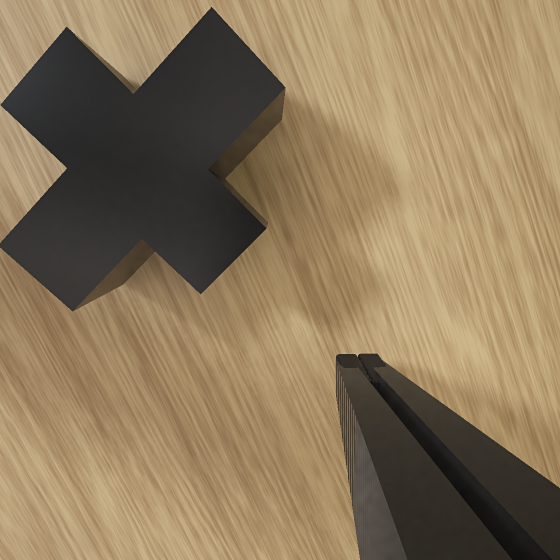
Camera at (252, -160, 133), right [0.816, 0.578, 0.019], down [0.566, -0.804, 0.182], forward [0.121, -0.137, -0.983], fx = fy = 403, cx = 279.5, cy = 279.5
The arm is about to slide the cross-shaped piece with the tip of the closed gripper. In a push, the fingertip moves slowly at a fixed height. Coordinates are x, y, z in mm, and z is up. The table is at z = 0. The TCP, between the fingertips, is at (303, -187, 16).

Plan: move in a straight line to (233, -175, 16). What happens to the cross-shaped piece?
It slides along with almost no turn.

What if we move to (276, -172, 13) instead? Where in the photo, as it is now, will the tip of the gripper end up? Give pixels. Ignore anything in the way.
(313, 284)

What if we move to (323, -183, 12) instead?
(412, 393)
